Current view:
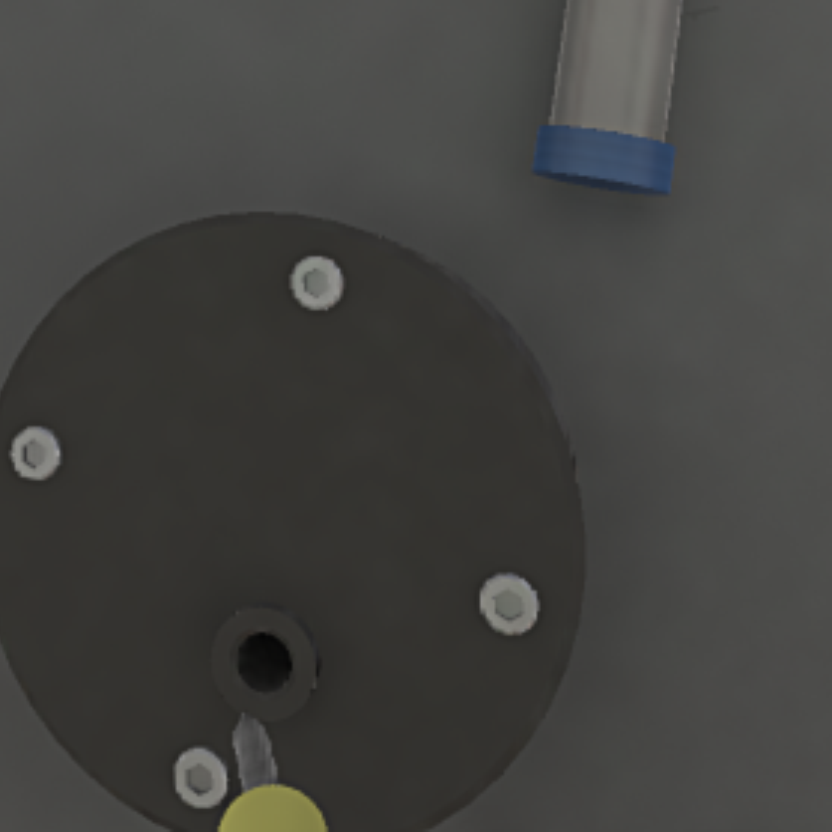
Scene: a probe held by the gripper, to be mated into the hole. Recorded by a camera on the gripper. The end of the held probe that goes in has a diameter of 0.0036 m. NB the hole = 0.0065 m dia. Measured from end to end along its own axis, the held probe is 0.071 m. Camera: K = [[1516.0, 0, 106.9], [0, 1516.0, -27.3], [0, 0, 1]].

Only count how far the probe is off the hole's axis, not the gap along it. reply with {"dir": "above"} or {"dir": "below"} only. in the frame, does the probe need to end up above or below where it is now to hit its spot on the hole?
{"dir": "above"}

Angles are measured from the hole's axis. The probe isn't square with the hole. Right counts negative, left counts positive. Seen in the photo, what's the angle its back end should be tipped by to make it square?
16°

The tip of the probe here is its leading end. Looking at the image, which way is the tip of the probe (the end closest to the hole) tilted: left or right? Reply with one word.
left

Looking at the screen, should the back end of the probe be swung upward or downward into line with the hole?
upward
